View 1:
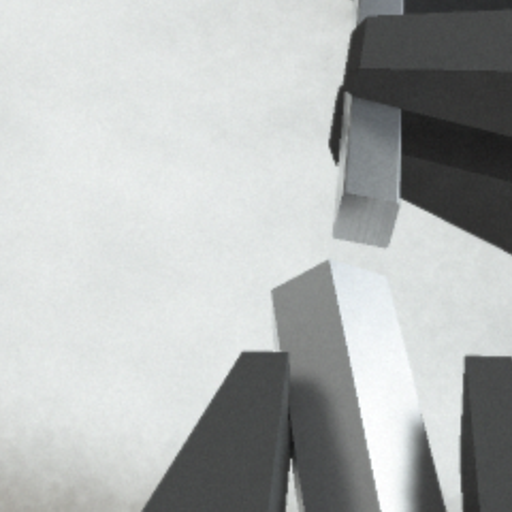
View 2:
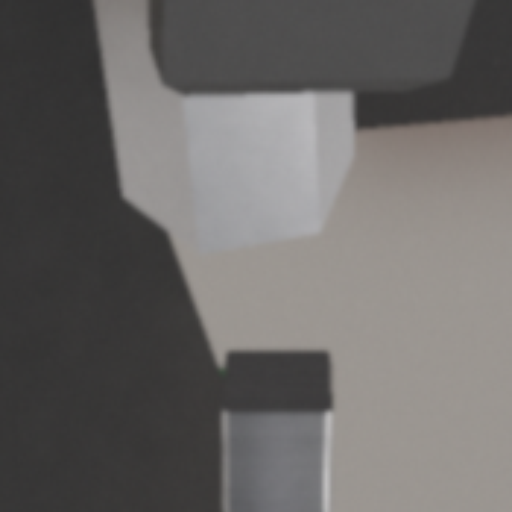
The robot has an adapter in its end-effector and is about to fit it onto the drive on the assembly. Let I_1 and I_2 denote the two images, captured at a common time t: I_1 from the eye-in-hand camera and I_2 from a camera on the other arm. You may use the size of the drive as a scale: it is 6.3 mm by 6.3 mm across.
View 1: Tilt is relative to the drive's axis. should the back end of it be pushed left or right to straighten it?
left
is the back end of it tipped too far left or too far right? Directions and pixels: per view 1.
right
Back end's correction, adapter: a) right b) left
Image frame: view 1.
b
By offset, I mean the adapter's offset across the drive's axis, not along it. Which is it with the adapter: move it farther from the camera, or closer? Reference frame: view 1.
Move it closer to the camera, 2 mm.
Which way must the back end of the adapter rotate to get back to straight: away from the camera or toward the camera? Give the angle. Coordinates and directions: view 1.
Toward the camera, 5°
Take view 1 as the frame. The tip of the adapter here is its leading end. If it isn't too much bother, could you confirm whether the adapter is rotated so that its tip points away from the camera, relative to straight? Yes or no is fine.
No
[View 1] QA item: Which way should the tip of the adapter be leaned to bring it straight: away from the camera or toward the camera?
The tip should be leaned 5° away from the camera.
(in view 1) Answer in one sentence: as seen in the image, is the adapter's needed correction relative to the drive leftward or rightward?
Its needed correction is rightward.
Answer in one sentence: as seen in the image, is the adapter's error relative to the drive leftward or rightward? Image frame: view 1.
Its error is leftward.
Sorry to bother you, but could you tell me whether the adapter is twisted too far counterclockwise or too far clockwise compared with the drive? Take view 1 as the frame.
Counterclockwise
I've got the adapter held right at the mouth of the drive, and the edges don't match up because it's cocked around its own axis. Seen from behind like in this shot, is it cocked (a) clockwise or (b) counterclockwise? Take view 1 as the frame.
b
